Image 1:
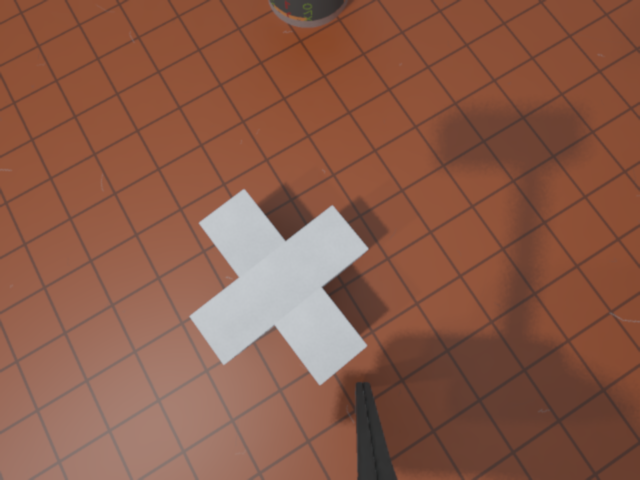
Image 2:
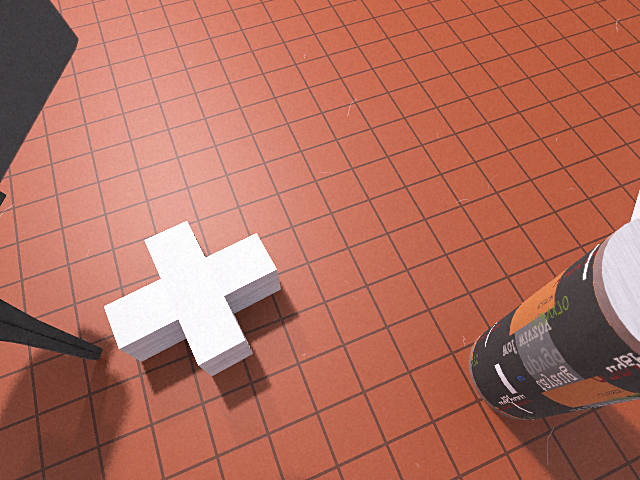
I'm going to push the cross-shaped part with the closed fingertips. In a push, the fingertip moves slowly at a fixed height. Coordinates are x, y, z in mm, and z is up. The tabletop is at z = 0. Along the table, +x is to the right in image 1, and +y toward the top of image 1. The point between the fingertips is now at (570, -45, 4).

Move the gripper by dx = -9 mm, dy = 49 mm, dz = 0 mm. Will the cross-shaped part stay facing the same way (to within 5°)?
No.
